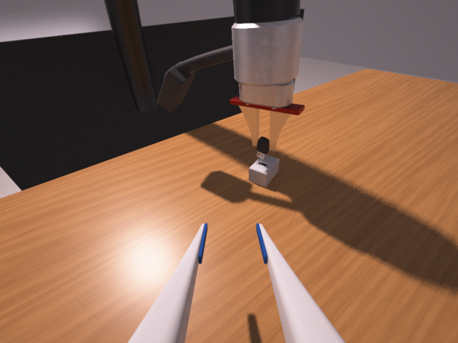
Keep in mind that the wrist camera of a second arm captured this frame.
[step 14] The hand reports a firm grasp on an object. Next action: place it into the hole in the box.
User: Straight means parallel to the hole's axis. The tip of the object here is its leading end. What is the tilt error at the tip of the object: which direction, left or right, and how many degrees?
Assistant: Left, 7°
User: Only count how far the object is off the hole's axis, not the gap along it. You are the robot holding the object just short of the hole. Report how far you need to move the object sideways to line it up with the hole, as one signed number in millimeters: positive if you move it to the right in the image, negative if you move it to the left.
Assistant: +3 mm
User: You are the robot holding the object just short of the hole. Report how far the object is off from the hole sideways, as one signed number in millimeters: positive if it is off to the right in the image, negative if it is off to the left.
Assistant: -3 mm
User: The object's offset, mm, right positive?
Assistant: -3 mm
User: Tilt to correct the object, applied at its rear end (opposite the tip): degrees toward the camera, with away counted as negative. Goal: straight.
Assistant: -9°
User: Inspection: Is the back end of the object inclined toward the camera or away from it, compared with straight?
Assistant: The back end is inclined 9° toward the camera.
